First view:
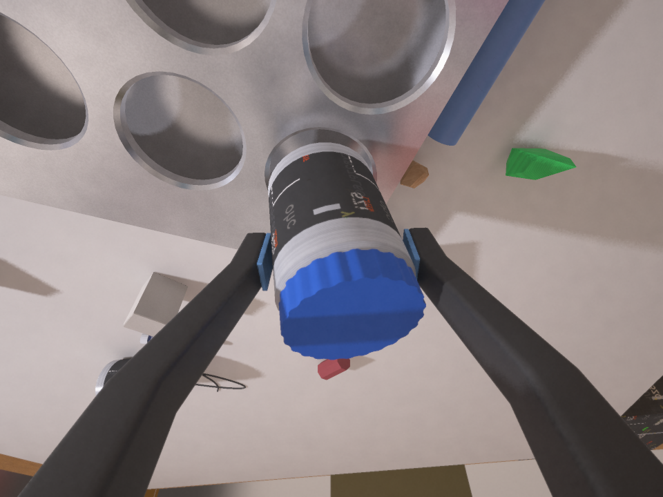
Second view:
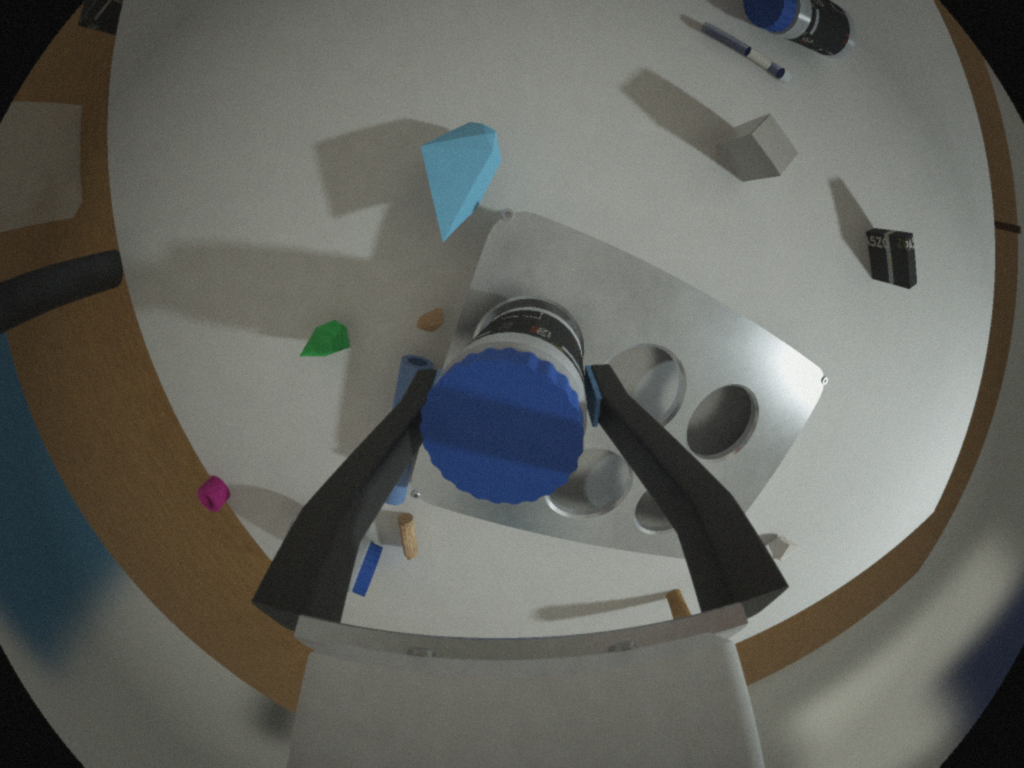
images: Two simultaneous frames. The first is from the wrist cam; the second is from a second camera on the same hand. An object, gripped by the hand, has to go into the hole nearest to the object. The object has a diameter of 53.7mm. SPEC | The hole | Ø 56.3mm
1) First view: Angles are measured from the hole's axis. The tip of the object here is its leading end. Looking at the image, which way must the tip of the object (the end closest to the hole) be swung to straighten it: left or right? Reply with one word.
right
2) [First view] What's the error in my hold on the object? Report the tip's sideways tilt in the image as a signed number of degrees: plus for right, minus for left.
-9°
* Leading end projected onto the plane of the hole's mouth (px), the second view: [528, 353]
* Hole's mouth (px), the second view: [528, 351]
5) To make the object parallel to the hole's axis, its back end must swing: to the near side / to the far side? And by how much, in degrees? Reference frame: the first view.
0°
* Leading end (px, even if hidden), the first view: [320, 188]
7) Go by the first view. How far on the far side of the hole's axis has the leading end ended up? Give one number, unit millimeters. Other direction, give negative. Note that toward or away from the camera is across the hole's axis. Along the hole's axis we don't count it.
-1
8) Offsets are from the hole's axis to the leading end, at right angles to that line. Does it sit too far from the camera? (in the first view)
No.
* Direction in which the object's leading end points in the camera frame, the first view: [-0.18, -0.70, 0.69]
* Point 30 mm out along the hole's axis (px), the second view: [531, 371]
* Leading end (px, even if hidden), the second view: [529, 358]
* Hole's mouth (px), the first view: [321, 180]
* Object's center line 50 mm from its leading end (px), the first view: [338, 258]
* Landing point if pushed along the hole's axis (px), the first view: [321, 179]
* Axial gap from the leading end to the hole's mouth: 8 mm
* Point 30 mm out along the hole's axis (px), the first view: [320, 216]
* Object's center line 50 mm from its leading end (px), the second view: [514, 398]
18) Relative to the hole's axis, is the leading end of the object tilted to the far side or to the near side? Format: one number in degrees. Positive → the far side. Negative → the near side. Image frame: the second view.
2
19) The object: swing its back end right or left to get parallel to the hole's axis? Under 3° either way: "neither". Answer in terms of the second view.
Right
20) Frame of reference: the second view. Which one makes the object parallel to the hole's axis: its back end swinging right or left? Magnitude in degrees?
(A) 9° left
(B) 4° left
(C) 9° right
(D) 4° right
C
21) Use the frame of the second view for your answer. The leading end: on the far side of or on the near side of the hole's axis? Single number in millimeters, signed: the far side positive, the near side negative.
1
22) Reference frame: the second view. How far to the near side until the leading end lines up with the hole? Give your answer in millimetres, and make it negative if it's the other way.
1
